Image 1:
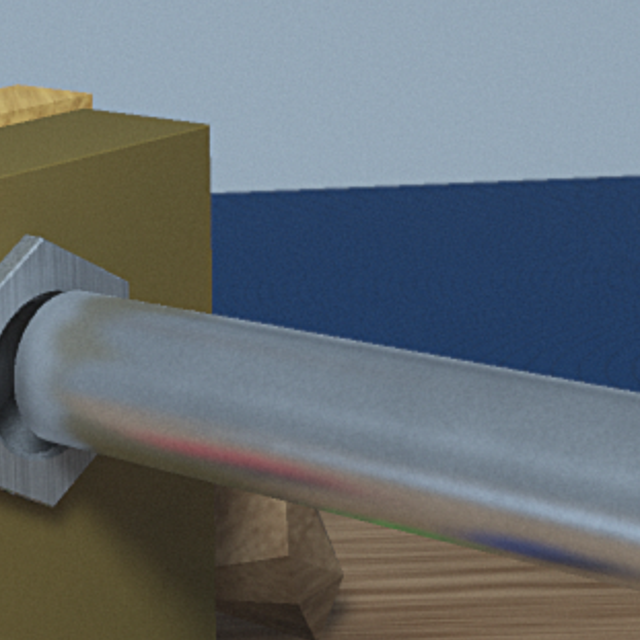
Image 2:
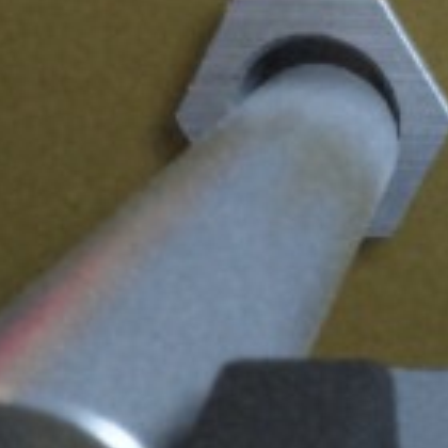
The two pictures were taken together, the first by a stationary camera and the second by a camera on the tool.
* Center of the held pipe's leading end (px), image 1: (69, 367)
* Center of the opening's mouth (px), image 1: (48, 376)
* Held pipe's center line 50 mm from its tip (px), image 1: (293, 416)
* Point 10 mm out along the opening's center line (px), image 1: (90, 386)
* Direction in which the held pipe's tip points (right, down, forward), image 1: [-0.69, -0.22, 0.68]
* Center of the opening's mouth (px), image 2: (314, 120)
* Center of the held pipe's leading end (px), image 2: (320, 141)
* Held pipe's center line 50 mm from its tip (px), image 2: (260, 221)
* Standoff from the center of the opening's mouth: 1.9 mm
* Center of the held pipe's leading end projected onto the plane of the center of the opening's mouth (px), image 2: (322, 139)
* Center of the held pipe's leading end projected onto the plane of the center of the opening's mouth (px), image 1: (61, 365)
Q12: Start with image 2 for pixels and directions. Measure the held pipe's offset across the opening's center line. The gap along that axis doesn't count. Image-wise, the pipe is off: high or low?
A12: Low
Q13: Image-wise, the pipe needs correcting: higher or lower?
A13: Higher
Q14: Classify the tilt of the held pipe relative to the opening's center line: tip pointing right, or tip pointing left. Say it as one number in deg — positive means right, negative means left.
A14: -1
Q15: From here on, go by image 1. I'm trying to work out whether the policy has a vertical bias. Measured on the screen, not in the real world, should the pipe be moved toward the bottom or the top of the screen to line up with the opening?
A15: Bottom
